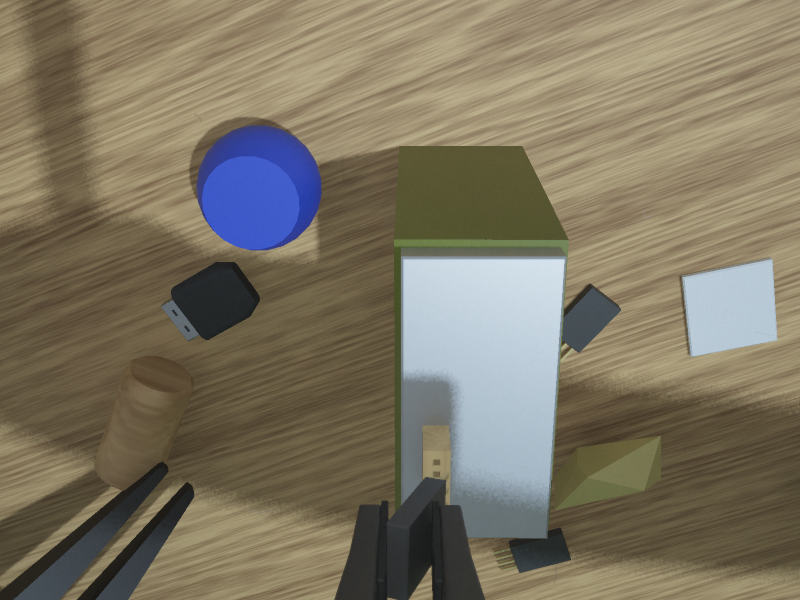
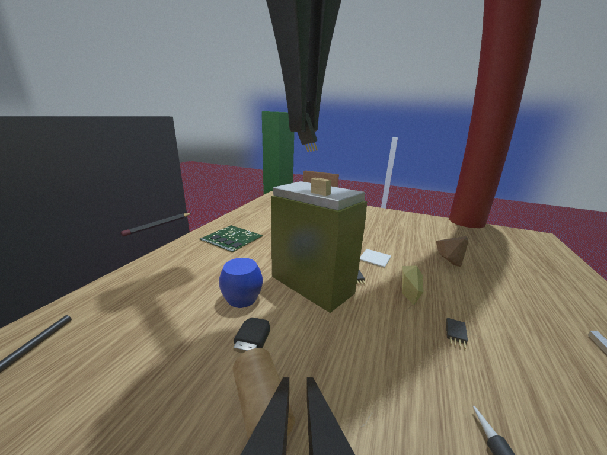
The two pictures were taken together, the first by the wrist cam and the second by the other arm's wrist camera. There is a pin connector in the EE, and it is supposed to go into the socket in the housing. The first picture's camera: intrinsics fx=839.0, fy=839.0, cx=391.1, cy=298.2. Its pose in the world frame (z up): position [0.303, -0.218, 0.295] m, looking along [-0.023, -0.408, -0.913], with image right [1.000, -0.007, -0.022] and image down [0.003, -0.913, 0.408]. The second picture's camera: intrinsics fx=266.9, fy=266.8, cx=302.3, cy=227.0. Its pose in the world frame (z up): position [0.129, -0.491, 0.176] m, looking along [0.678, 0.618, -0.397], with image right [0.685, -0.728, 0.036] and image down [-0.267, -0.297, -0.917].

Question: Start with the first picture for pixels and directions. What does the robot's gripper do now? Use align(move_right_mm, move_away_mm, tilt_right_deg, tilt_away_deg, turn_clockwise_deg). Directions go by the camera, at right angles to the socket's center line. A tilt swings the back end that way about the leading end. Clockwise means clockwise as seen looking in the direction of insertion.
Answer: align(-1.9, 10.4, 19, 11, 0)
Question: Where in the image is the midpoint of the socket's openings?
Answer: (436,481)
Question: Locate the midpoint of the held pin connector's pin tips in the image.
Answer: (445,497)
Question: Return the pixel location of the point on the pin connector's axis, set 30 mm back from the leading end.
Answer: (398,560)
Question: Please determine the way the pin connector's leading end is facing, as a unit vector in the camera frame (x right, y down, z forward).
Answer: [0.35, -0.17, 0.92]
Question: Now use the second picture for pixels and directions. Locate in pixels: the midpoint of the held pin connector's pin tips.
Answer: (312,151)
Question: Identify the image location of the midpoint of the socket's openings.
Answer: (320,179)
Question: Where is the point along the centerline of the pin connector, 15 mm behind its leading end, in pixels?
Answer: (306,134)
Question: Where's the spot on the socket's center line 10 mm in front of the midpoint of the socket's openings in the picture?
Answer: (320,167)
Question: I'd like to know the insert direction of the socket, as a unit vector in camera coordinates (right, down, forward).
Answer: [0.02, 0.94, 0.35]
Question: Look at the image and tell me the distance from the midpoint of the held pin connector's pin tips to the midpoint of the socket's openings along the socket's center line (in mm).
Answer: 23.0 mm
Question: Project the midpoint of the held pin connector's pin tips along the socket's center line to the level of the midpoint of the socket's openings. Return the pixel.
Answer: (312,177)
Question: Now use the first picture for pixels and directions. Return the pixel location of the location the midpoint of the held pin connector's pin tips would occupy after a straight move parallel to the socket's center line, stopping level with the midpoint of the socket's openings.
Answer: (442,444)
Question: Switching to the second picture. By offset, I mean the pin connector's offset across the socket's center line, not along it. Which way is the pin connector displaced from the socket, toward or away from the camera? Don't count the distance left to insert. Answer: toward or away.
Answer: away
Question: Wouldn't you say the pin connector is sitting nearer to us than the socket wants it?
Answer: No
